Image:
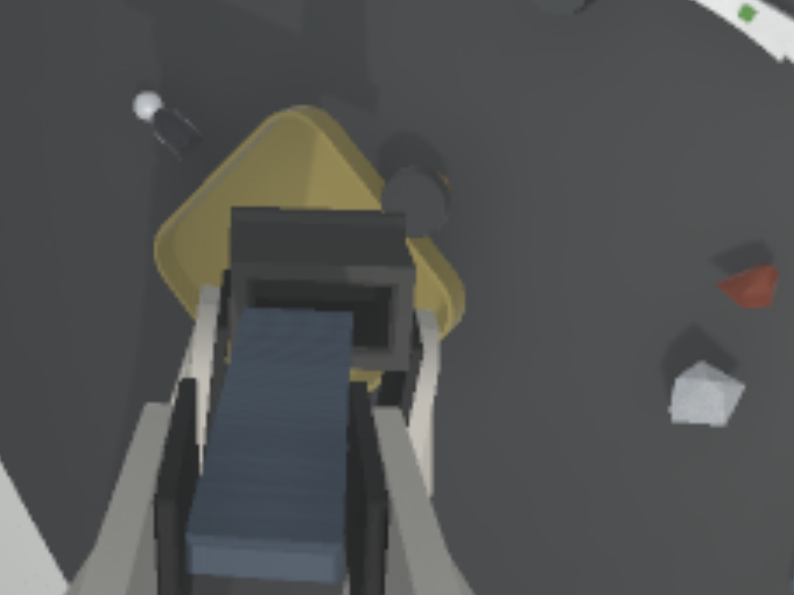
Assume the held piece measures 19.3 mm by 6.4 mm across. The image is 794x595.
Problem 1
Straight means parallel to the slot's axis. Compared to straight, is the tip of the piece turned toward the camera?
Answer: Yes

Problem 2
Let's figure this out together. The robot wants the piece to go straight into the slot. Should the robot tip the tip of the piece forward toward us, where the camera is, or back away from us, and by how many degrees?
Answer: Back away from us, 5.4 degrees.

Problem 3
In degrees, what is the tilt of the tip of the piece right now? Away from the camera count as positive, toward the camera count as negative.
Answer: -5.4°

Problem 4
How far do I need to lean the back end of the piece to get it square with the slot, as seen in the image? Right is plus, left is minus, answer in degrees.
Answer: 5.2°

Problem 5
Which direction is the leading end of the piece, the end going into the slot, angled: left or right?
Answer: right

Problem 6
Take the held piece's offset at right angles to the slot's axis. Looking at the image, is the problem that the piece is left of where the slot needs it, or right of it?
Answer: It's left of it.

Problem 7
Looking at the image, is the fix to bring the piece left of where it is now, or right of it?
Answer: The fix is to bring it right.
